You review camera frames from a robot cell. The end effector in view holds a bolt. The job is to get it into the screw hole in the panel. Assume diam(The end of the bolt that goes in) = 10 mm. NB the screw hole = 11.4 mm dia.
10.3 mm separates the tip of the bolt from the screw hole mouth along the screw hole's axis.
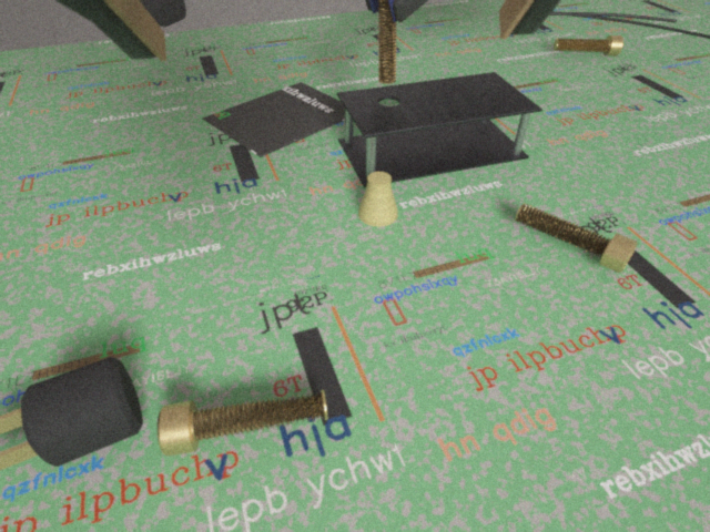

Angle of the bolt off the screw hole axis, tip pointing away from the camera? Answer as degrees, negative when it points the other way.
-6

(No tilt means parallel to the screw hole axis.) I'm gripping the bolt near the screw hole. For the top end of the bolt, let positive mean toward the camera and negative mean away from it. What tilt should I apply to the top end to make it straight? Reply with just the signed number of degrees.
6

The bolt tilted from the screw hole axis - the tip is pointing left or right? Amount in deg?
right, 2 degrees

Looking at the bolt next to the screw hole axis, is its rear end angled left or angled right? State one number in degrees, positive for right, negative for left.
-2

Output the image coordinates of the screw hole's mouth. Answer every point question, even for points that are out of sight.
(389, 100)

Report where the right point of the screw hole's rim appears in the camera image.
(399, 101)

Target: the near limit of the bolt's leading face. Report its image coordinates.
(386, 84)

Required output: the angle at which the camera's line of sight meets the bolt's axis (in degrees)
73 degrees

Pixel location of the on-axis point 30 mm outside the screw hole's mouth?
(392, 44)

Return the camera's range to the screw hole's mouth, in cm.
28.3 cm

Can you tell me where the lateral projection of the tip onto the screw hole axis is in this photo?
(390, 82)
